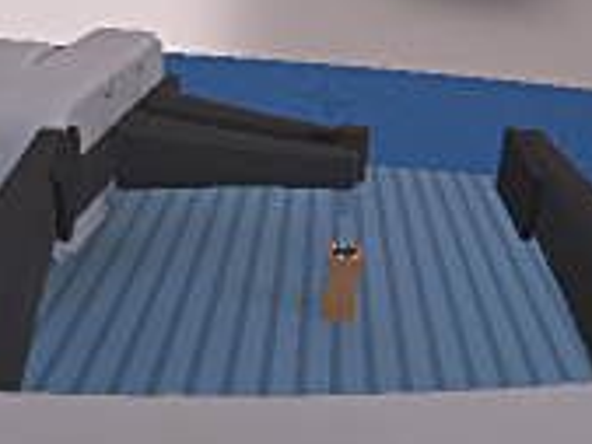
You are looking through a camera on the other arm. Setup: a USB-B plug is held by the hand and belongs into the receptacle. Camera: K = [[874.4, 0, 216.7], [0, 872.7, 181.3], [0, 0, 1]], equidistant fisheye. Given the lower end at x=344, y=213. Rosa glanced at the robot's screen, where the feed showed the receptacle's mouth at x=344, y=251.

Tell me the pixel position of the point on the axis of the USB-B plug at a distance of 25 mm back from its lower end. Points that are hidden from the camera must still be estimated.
x=351, y=141

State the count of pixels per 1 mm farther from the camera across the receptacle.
1.2

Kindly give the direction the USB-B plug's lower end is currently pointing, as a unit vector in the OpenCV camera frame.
[-0.06, 0.96, 0.29]

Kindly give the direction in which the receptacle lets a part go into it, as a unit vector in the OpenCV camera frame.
[-0.05, 0.94, 0.33]

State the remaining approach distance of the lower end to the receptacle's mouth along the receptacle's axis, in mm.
14 mm

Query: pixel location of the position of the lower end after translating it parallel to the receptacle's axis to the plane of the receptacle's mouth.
x=340, y=250

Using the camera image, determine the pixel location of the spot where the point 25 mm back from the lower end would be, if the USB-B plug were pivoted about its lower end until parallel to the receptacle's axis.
x=351, y=142

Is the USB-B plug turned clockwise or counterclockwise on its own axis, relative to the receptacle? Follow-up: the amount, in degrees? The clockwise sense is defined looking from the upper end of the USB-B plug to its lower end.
Unclear from this view: probably between 18.0° clockwise and 51.0° counterclockwise. I'd look again from closer, or from another side.

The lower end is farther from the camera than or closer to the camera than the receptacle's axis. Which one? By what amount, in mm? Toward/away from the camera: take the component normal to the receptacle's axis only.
Unclear from this view: probably between 8 mm closer and 5 mm farther. I'd look again from closer, or from another side.
